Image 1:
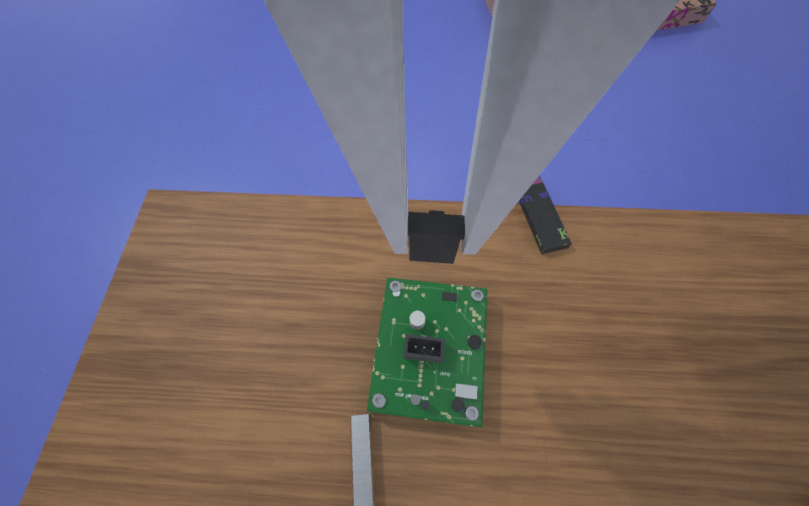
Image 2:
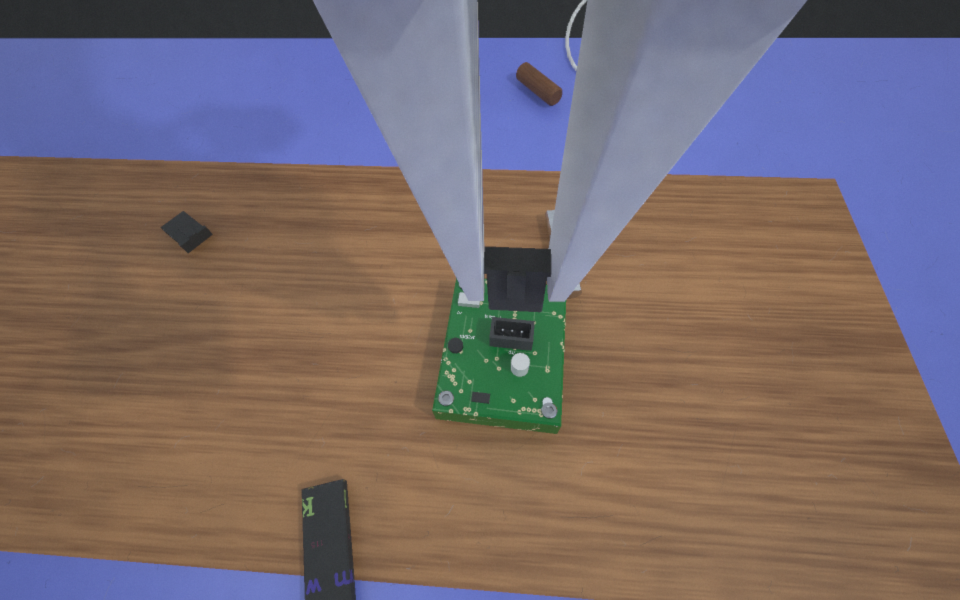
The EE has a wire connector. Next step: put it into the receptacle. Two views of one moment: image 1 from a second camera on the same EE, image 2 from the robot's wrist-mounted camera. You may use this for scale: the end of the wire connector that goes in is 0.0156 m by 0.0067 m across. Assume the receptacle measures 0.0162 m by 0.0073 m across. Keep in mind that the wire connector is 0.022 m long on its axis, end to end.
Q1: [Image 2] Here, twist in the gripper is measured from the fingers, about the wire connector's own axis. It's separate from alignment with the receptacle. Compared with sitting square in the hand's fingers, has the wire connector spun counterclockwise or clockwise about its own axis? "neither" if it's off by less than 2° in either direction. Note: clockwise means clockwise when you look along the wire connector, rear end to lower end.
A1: Clockwise

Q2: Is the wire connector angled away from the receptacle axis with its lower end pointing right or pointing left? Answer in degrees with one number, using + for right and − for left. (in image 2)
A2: 1

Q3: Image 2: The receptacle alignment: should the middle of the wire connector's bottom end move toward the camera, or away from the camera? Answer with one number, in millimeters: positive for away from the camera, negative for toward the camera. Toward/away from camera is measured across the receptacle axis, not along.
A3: 20.9

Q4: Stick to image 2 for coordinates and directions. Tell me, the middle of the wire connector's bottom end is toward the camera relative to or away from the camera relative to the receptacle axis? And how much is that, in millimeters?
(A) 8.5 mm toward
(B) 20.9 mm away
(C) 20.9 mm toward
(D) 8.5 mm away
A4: C

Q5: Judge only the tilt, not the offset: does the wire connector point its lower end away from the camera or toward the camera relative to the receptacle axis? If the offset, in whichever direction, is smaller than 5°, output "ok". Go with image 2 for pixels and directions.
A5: ok
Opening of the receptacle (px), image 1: [424, 347]
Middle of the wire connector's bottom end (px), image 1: [431, 253]
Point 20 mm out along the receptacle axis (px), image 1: [425, 338]
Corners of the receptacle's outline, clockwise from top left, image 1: [408, 337], [441, 341], [440, 356], [406, 352]
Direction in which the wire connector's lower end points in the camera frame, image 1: [0.01, 0.41, 0.91]
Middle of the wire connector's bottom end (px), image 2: [515, 301]
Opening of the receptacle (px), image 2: [512, 329]
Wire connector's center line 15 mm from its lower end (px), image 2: [516, 273]
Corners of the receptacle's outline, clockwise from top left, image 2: [495, 320], [531, 323], [530, 338], [493, 334]
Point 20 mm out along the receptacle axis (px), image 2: [514, 307]
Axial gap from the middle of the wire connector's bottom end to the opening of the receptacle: 62.9 mm
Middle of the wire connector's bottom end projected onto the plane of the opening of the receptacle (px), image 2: [509, 374]
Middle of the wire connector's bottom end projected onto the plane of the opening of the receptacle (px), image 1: [427, 305]

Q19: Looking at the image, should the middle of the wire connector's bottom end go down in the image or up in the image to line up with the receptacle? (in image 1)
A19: Down

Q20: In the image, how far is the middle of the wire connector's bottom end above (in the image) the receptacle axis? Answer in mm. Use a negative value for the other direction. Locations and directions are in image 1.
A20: 20.8
